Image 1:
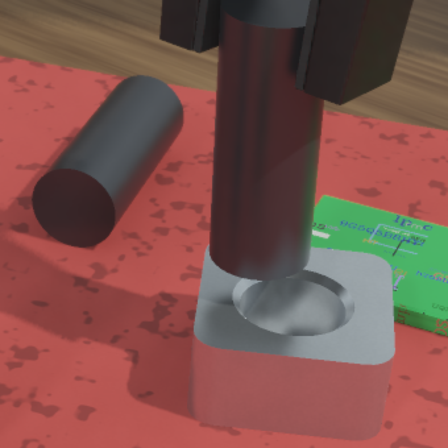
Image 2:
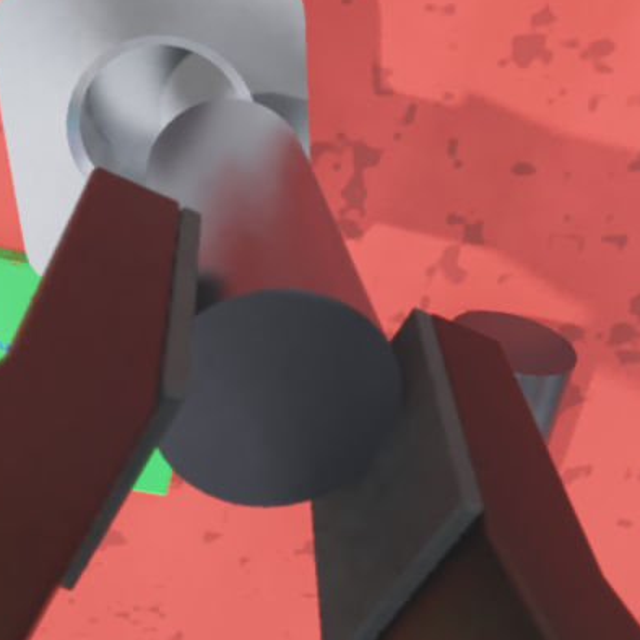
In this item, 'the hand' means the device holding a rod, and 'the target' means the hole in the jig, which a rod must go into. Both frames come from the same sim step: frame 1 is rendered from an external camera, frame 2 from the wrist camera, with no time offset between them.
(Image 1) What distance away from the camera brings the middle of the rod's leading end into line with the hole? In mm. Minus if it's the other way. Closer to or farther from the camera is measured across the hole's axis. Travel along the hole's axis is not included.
-4.4
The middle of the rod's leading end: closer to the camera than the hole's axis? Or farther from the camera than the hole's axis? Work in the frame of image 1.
farther
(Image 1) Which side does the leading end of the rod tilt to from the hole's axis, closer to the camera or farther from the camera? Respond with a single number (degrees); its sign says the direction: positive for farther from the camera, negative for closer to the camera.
1
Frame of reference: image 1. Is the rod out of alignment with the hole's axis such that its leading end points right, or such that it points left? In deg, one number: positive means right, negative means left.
2
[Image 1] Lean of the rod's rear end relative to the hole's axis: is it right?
no
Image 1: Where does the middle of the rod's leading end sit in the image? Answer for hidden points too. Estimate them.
(259, 252)
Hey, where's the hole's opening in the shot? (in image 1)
(293, 300)
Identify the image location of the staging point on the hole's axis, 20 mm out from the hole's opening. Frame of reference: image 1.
(303, 223)
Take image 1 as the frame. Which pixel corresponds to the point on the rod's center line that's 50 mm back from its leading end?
(274, 43)
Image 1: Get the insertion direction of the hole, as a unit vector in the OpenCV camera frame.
[-0.07, 0.82, 0.56]
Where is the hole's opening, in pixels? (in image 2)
(162, 130)
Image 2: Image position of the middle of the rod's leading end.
(227, 177)
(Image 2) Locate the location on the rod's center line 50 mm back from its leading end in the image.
(265, 356)
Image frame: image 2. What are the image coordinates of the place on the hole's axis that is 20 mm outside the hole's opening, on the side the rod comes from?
(159, 180)
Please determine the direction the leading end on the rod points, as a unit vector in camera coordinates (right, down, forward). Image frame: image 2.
[-0.10, -0.43, 0.90]
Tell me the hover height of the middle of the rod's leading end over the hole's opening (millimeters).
8.7 mm
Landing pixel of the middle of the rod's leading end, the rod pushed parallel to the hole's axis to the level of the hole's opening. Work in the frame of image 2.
(225, 156)
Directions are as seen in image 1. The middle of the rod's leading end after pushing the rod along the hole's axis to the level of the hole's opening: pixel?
(255, 285)
